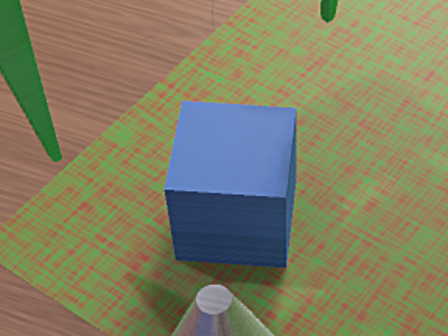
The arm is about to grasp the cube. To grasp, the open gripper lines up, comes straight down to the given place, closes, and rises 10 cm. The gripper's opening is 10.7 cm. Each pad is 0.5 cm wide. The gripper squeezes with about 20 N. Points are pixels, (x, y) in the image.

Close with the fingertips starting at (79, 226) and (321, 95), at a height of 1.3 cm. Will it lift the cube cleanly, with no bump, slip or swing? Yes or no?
No
